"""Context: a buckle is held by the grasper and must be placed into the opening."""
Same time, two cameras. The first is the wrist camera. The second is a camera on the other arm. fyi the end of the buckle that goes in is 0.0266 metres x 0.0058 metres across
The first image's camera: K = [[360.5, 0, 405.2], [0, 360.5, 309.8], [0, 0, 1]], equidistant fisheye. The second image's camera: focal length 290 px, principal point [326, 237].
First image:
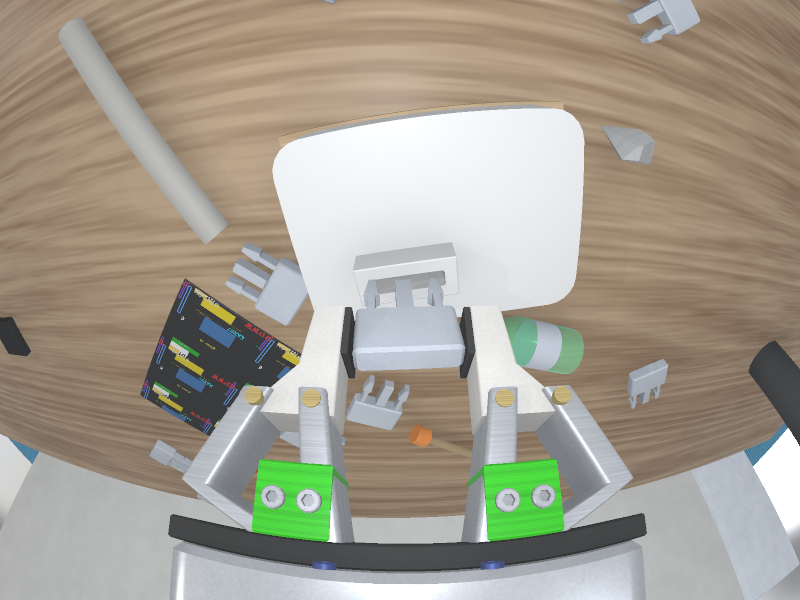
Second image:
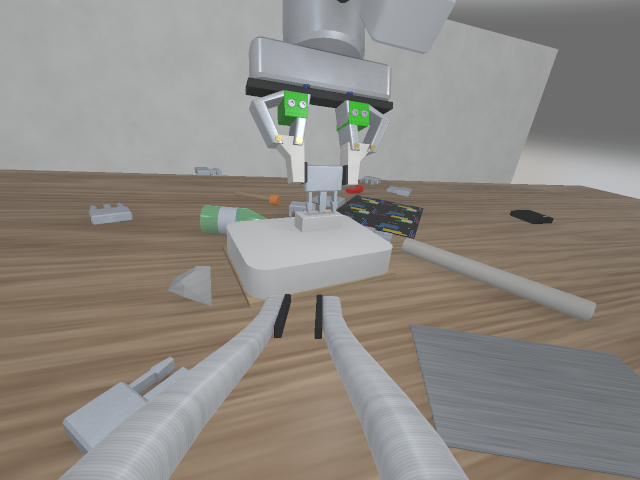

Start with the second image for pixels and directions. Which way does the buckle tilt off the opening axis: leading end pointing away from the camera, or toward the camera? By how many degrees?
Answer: toward, 1.1 deg

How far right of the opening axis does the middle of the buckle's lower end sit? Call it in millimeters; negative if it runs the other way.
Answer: 1.4

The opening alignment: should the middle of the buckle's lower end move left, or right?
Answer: left

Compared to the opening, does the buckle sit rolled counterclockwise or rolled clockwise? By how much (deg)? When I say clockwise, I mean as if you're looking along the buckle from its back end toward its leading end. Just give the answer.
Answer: clockwise, 8.3 deg

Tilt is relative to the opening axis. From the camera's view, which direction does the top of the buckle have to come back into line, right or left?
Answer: Right

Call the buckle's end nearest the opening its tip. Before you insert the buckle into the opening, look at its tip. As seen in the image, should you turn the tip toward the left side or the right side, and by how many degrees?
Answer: The left side, 2.4 degrees

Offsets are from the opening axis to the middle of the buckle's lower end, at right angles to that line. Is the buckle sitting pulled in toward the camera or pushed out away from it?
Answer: Pushed out away from the camera, 1.1 mm.

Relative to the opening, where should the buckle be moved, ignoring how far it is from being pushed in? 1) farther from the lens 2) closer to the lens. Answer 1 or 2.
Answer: 2

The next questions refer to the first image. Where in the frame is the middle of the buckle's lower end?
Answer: [402, 285]

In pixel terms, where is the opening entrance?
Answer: [407, 282]

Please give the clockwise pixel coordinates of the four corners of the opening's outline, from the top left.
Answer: [368, 280], [444, 270], [446, 285], [371, 295]

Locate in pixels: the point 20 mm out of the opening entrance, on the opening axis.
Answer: [409, 315]

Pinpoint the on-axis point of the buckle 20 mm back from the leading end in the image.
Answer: [405, 320]

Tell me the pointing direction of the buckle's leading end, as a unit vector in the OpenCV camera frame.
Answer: [-0.06, -0.60, 0.80]

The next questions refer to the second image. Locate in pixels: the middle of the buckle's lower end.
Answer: [321, 211]

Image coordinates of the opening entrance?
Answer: [319, 213]

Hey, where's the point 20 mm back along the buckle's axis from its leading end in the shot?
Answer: [322, 187]

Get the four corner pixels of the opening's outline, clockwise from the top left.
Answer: [302, 213], [331, 211], [335, 213], [305, 215]

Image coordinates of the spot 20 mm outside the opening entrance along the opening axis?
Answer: [321, 189]

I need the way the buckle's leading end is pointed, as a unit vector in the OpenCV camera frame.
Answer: [-0.06, 0.92, 0.38]

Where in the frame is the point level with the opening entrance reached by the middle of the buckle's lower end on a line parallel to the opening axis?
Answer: [321, 213]

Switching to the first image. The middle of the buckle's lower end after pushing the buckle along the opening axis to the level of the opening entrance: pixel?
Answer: [402, 284]

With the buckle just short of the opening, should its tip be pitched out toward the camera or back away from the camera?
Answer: Back away from the camera
